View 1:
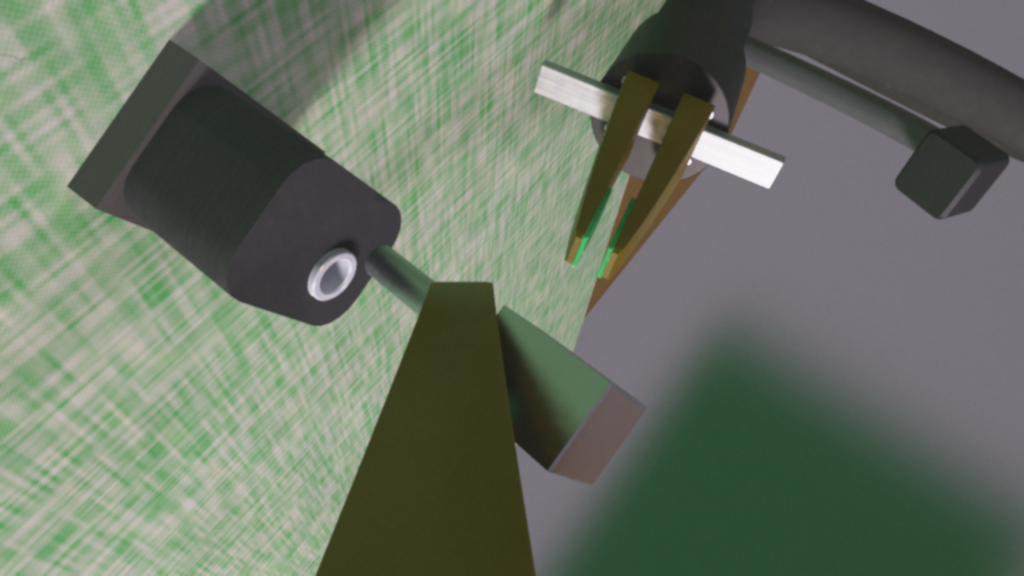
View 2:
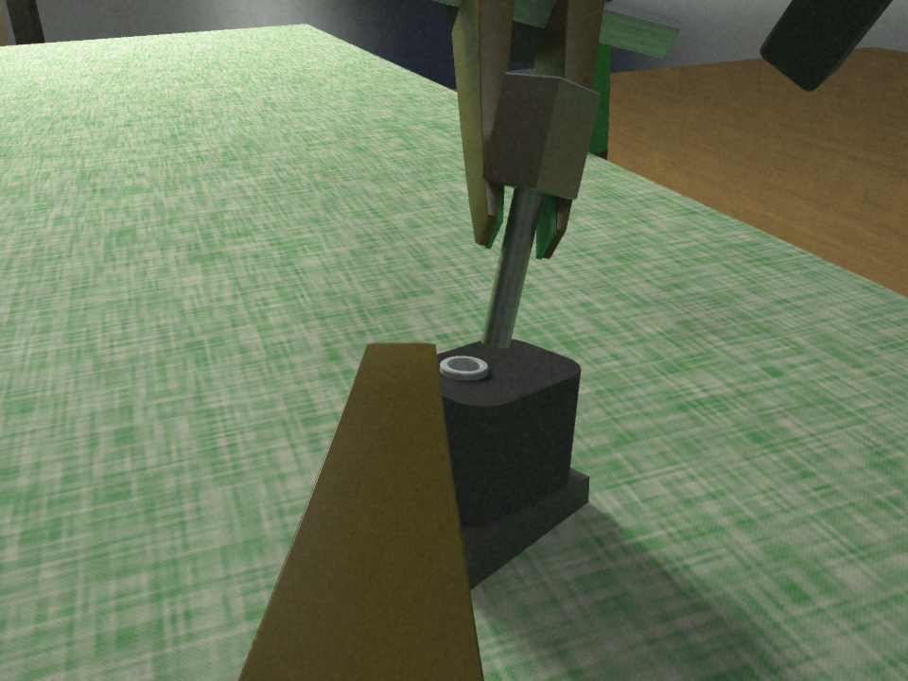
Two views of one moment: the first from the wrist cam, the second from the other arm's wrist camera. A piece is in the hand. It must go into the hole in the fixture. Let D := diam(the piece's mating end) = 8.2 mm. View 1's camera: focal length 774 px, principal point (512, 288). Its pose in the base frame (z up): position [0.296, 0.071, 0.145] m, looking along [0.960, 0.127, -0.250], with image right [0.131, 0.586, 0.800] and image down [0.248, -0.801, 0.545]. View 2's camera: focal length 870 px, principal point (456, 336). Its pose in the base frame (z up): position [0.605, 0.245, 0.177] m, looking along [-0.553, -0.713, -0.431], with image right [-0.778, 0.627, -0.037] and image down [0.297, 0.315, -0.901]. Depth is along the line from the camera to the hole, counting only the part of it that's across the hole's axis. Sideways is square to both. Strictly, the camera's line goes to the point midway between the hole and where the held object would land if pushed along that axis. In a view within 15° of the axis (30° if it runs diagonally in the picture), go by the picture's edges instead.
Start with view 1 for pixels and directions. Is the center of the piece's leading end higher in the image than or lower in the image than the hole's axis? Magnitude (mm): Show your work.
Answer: Tip at (379, 260), hole at (335, 276)
Gap along the axis ≈ 8.5 mm
Pushed straight in, it lands at (354, 242)
Its miss has a component of 38.7 px up in the image
Scale that way ≈ 4.19 px/mm
Offset = 38.7 / 4.19 = 9.2 mm
=> Higher, 9.2 mm
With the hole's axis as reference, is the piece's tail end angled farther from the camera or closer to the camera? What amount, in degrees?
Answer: Closer, 14°
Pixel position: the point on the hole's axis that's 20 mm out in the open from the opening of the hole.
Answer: (395, 321)
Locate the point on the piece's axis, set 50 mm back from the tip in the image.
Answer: (522, 374)
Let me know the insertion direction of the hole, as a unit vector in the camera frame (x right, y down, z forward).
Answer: [-0.77, -0.52, 0.37]
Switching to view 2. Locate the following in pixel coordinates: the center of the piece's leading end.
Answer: (495, 344)
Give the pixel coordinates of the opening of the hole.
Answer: (464, 364)
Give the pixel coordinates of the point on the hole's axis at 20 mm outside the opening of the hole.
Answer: (468, 297)
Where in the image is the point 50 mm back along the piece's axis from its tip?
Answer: (535, 164)
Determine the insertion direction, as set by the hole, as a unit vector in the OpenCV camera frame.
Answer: [-0.05, 0.94, 0.35]
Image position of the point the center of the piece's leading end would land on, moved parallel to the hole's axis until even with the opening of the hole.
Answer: (493, 373)
